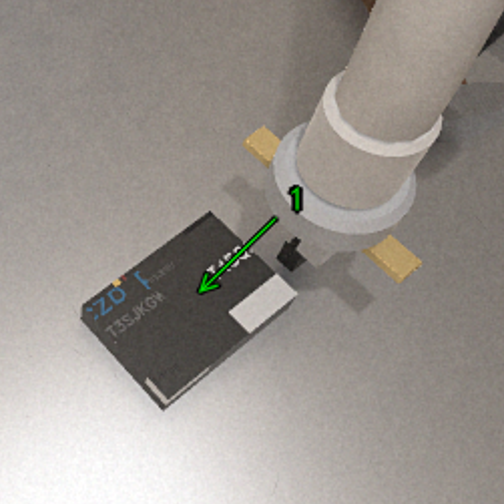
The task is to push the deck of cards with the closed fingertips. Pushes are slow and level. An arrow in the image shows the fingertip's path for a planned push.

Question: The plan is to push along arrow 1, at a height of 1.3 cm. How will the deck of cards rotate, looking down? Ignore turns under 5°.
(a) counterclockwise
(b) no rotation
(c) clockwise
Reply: b
